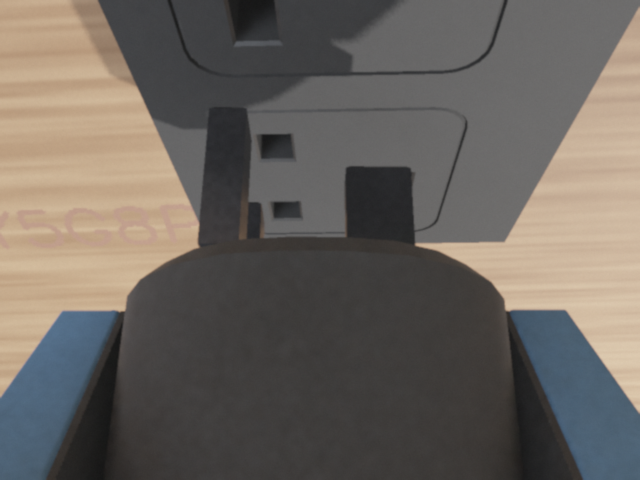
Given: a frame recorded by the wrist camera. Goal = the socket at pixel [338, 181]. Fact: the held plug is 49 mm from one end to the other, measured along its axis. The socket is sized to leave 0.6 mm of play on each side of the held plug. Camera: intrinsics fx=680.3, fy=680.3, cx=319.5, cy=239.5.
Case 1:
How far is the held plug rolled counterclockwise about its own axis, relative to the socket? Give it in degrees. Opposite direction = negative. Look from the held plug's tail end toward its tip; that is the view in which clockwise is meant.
-2

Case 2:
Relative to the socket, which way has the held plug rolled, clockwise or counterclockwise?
clockwise

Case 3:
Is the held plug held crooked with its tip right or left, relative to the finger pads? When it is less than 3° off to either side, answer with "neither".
neither

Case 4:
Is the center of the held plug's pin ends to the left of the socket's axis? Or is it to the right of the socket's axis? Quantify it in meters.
left, 0.0030 m

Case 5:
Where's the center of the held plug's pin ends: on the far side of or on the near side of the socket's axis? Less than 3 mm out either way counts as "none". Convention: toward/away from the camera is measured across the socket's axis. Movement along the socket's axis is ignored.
near side

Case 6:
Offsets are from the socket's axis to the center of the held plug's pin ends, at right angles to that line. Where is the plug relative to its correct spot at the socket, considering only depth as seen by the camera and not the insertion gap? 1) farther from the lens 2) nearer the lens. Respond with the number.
2
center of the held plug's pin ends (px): [317, 171]
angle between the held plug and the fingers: 37°
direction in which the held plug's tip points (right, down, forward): [0.01, -0.91, 0.41]
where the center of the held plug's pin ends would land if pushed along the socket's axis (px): [316, 93]
